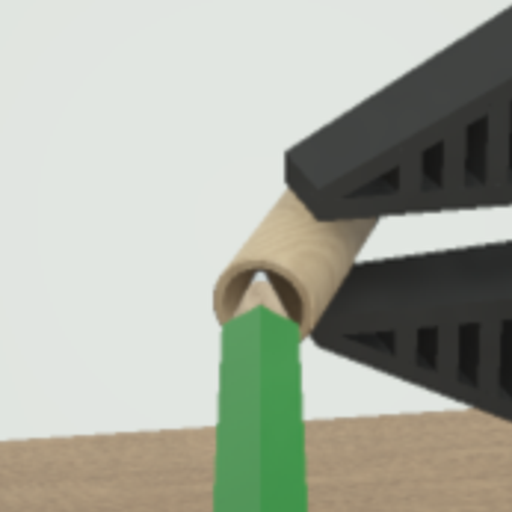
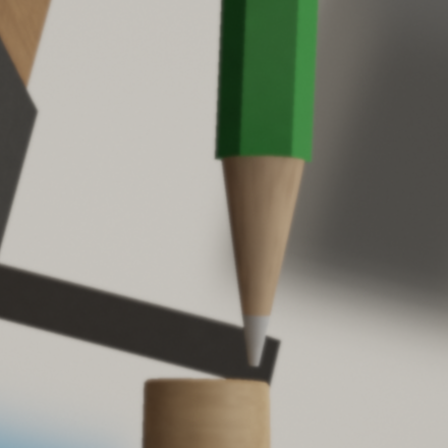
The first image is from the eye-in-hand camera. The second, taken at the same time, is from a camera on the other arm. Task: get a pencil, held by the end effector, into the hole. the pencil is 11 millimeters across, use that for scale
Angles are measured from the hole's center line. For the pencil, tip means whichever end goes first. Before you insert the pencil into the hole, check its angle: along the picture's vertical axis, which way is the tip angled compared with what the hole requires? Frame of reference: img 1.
Down

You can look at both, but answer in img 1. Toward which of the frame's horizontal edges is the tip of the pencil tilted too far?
Toward the bottom edge

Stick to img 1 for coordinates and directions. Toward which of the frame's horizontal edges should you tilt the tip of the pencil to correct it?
Toward the top edge

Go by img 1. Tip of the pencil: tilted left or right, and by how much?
Left by 16°

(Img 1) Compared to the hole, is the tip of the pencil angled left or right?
Left.

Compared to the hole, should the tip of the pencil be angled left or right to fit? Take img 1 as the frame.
Right.

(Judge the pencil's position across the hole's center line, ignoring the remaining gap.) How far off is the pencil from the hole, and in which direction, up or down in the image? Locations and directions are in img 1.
5.5 mm up

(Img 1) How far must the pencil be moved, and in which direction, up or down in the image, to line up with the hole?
5.5 mm down
